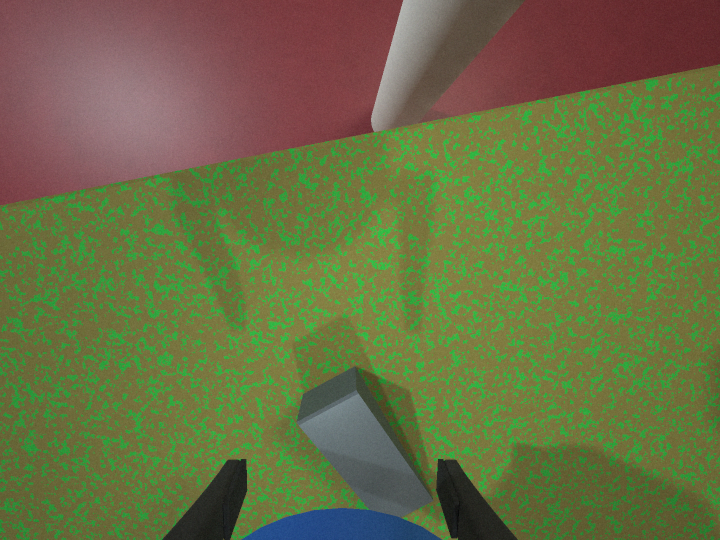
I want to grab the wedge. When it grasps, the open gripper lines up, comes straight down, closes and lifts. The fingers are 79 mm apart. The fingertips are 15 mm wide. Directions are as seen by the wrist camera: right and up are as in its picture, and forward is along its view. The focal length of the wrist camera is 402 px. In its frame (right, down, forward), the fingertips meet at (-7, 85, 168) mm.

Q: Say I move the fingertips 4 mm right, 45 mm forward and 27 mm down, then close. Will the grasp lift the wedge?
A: No.

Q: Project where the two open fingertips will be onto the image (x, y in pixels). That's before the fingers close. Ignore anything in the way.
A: (279, 481) and (428, 481)

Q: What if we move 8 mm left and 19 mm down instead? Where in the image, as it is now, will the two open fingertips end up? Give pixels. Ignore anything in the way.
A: (226, 519) and (416, 518)

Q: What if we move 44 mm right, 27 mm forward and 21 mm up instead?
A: (353, 401) and (515, 402)
